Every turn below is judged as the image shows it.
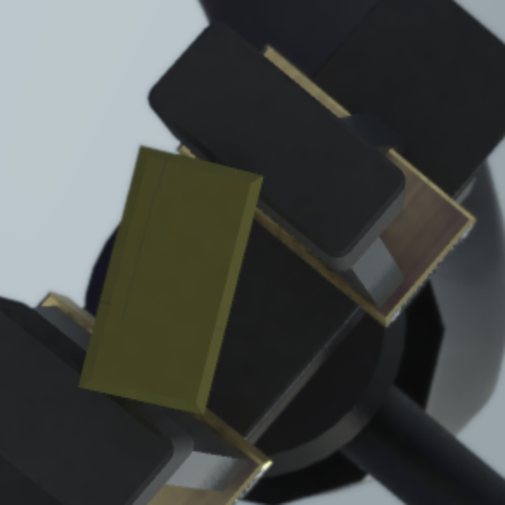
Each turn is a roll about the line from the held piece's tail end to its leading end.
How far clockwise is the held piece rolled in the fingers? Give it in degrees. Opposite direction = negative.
-26
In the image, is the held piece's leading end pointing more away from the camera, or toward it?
Toward
